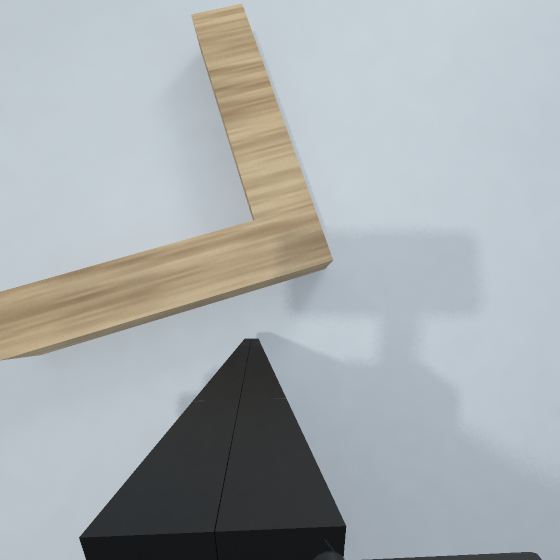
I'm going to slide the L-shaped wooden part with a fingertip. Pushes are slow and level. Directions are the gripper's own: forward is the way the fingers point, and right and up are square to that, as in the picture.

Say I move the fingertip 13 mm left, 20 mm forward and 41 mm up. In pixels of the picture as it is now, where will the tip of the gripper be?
(224, 254)

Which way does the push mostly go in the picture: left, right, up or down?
up

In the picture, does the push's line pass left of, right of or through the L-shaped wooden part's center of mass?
Through it

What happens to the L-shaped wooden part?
It slides along with almost no turn.

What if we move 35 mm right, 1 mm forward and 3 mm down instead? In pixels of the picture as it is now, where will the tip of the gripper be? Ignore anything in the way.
(328, 355)

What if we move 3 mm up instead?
(252, 345)

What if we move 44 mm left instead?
(153, 354)

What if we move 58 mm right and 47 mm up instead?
(391, 244)
